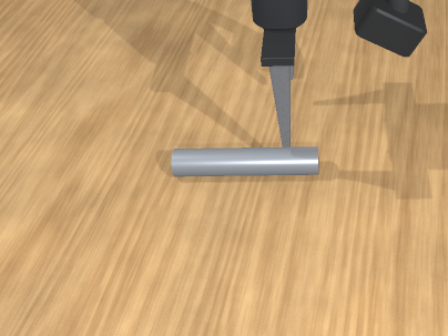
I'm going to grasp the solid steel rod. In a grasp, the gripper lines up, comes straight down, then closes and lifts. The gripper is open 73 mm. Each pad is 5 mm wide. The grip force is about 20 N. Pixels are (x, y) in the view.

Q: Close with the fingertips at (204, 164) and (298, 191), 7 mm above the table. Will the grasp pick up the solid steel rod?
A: No
